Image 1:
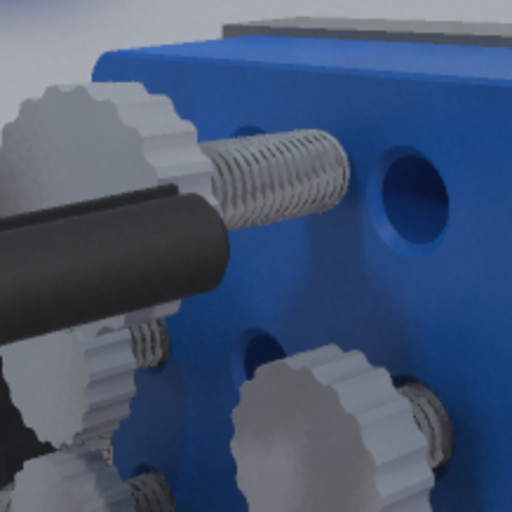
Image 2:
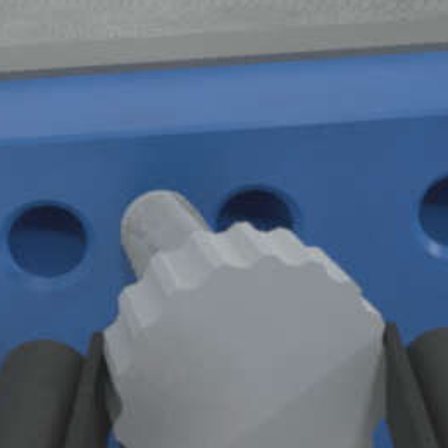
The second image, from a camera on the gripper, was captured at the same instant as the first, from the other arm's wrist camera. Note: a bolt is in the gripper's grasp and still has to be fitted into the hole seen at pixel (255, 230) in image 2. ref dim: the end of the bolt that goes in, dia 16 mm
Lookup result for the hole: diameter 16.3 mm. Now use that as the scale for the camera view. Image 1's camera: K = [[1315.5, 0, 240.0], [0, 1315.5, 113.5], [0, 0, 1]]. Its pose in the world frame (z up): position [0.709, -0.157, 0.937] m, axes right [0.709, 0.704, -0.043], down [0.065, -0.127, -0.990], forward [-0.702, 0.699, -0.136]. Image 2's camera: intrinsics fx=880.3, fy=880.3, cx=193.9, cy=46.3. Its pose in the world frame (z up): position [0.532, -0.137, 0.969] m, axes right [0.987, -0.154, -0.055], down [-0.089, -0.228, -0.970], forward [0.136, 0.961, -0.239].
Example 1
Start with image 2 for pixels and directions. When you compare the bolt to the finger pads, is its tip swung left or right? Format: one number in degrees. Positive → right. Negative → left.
-16

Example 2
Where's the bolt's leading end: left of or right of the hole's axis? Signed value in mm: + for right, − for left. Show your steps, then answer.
Tip at [158, 227], hole at [255, 230]
Gap along the axis ≈ 3.4 mm
Pushed straight in, it lands at [158, 219]
Its miss has a component of 94.1 px left
Scale that way ≈ 4.91 px/mm
Offset = 94.1 / 4.91 = 19.2 mm
Answer: -19.2

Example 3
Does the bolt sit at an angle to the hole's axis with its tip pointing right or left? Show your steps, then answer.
Tip at [158, 227]
50 mm back along its center line: [230, 347]
If it were straight, that would be at [164, 378]
The difference has a component of 69.7 px right
At about 6.94 px/mm, that's 69.7 / 6.94 = 10.0 mm
Its tail end leans asin(10.0 / 50) = 12° that way, so its tip points left
Answer: left

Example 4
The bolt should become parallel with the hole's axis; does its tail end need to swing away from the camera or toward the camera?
away

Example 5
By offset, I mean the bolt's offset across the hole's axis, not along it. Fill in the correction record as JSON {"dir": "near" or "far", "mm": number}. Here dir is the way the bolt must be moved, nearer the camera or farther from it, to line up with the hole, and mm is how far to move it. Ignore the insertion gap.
{"dir": "far", "mm": 5.8}

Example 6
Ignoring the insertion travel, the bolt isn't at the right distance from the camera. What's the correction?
Move it farther from the camera.

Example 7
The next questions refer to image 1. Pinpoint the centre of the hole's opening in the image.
[406, 201]

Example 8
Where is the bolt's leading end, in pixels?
[317, 170]

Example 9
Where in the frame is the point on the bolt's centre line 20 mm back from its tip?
[250, 181]

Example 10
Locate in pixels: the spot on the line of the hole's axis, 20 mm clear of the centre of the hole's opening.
[325, 220]

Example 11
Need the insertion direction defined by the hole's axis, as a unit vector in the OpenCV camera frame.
[0.77, -0.12, 0.63]

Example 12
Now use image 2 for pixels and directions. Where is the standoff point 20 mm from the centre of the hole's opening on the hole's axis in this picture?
[269, 278]

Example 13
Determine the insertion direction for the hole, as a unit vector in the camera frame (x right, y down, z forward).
[-0.06, -0.24, 0.97]

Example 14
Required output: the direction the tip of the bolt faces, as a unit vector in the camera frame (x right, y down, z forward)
[-0.25, -0.15, 0.96]

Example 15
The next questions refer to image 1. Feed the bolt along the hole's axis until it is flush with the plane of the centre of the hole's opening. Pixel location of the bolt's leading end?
[330, 167]

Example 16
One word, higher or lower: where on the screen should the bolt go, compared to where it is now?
lower

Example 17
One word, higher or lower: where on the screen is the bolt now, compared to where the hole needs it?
higher
